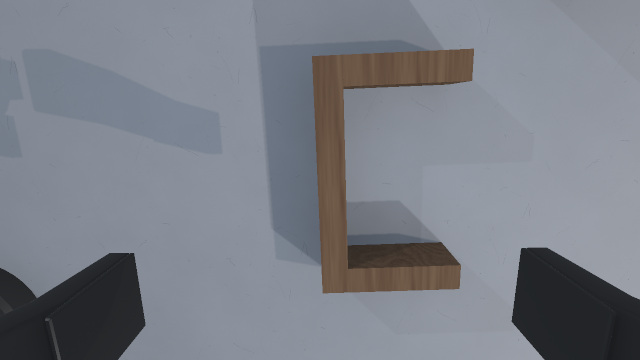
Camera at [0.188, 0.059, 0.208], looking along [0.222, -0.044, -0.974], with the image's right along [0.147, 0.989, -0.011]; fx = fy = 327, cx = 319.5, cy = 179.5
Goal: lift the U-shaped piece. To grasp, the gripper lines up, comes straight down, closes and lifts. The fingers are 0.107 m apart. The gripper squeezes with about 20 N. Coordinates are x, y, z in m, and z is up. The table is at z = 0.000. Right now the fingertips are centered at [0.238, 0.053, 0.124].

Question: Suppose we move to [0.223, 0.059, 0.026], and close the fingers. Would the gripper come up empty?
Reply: No

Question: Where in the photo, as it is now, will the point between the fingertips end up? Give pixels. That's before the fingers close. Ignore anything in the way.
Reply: [331, 167]

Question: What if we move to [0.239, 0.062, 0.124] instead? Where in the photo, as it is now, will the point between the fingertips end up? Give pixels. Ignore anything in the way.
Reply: [358, 286]

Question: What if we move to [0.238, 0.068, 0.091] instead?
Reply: [364, 235]

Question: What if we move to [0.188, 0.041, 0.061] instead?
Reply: [282, 111]

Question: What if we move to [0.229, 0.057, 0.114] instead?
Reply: [336, 239]

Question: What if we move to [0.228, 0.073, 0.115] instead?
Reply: [386, 233]
